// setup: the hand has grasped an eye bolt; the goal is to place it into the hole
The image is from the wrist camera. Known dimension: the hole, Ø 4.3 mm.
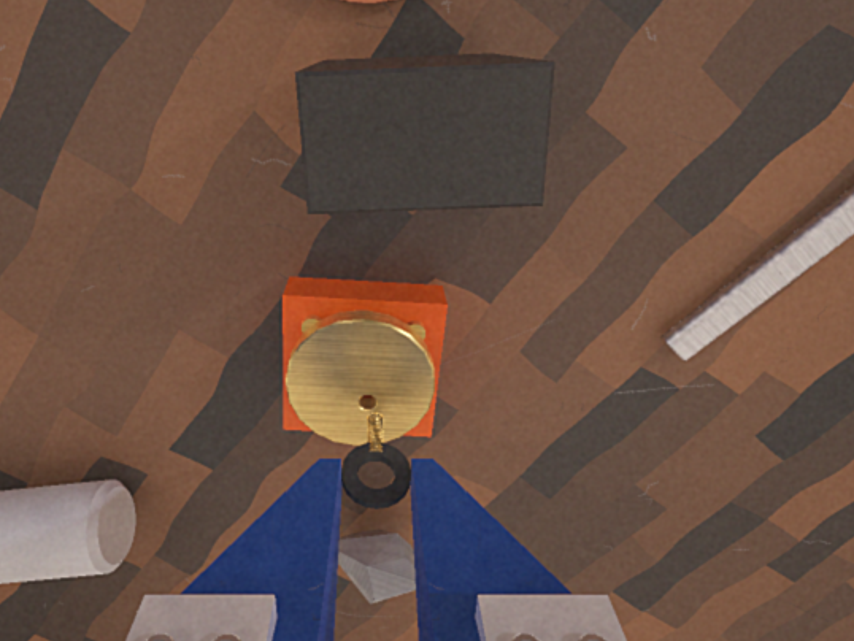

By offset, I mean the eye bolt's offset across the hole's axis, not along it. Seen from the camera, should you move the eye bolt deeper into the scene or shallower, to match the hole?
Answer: Shallower

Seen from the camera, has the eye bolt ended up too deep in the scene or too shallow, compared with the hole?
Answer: Too deep

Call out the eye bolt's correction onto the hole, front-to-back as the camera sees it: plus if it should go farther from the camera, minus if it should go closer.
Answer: -2 mm

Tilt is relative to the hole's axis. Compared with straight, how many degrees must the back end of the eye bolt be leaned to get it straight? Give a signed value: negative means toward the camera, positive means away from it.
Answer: -15°

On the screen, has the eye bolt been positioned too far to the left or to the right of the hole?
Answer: It has been positioned too far to the right.
